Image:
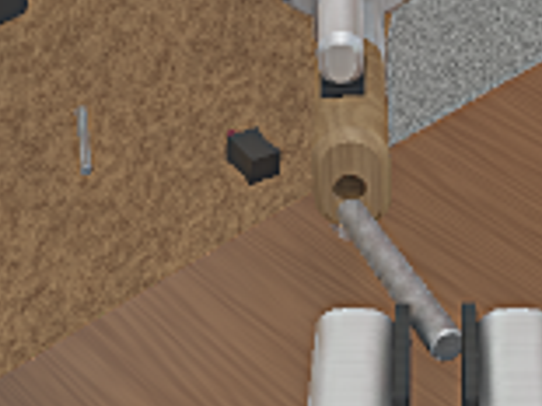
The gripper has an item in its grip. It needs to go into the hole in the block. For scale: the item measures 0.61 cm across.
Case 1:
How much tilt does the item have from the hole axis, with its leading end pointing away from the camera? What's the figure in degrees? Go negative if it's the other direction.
13
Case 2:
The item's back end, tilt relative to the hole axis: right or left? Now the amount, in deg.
Right, 16°
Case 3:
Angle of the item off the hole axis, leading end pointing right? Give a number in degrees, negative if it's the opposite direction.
-16
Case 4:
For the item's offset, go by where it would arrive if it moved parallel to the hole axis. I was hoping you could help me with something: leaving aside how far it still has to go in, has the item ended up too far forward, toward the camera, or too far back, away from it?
forward
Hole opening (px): [349, 189]
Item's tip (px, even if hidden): [350, 211]
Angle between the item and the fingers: 26°
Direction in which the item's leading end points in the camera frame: [-0.36, -0.40, 0.84]
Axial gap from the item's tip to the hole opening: 9.9 mm
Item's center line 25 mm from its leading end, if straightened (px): [351, 291]
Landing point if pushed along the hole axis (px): [349, 184]
